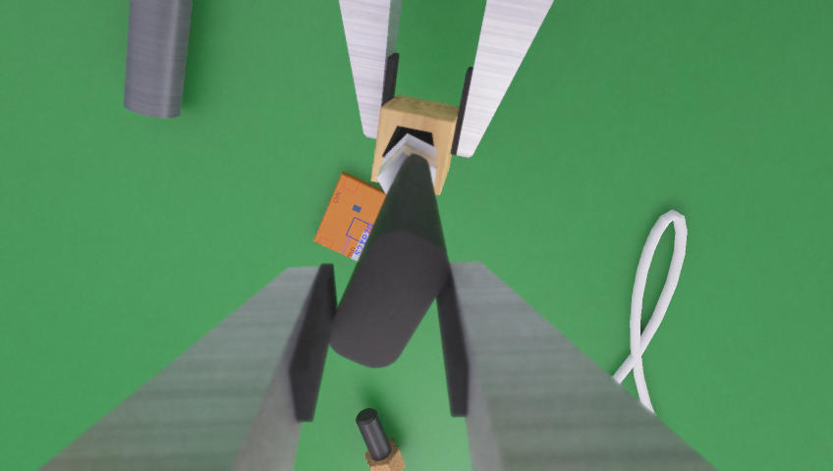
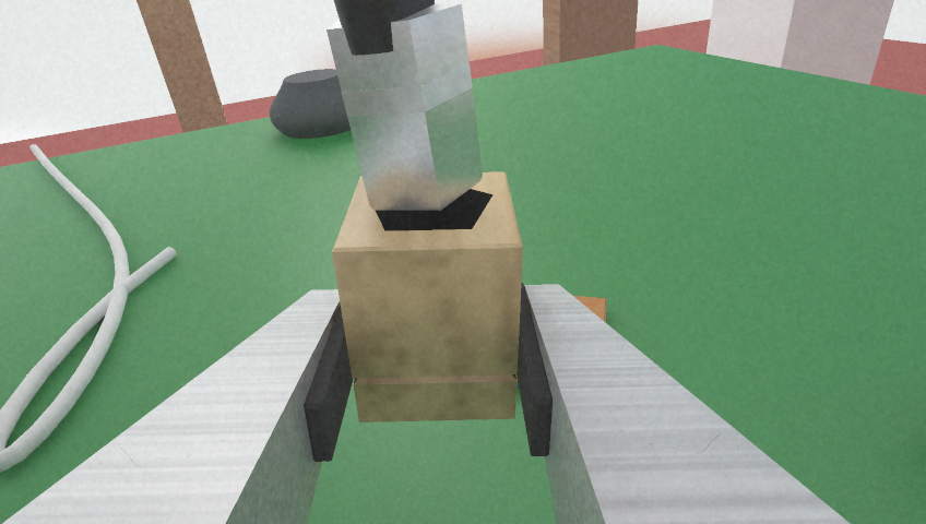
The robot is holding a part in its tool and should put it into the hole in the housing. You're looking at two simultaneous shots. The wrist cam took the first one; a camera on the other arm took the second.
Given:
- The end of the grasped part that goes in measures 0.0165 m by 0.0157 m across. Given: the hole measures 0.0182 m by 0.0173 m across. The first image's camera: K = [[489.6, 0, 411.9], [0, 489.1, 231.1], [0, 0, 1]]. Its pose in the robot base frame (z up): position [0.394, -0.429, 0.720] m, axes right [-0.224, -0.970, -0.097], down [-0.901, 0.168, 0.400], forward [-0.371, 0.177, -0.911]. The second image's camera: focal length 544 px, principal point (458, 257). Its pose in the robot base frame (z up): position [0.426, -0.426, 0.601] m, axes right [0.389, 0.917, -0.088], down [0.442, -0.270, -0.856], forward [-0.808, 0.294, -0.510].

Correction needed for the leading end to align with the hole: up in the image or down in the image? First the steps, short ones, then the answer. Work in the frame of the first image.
Leading end at (412, 159), hole at (410, 152)
Gap along the axis ≈ 1.7 mm
Pushed straight in, it lands at (413, 158)
Its miss has a component of 5.3 px down in the image
Scale that way ≈ 3.07 px/mm
Offset = 5.3 / 3.07 = 1.7 mm
Final answer: up
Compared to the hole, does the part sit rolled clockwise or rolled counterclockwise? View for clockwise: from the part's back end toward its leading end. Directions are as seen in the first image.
clockwise
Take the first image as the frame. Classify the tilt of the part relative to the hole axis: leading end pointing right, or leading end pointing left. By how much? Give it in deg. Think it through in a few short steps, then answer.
Leading end at (412, 159)
50 mm back along its center line: (401, 221)
If it were straight, that would be at (375, 216)
The difference has a component of 25.5 px right
At about 4.39 px/mm, that's 25.5 / 4.39 = 5.8 mm
Its back end leans asin(5.8 / 50) = 7° that way, so its leading end points left
Final answer: left, 7°
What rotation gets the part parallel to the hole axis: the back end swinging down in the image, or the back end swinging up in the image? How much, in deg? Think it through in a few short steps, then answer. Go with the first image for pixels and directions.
Leading end at (412, 159)
50 mm back along its center line: (401, 221)
If it were straight, that would be at (375, 216)
The difference has a component of 3.5 px down in the image
At about 4.15 px/mm, that's 3.5 / 4.15 = 0.8 mm
Its back end leans asin(0.8 / 50) = 1° that way, so its leading end points up in the image
Final answer: up, 1°
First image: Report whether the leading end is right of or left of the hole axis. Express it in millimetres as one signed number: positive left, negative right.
-0.7
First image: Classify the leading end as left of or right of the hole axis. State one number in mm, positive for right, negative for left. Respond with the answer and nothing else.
0.7
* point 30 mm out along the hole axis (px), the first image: (391, 180)
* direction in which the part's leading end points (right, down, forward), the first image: [0.05, -0.41, 0.91]
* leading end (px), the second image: (423, 188)
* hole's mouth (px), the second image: (430, 204)
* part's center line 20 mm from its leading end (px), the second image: (395, 40)
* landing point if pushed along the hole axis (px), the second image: (423, 200)
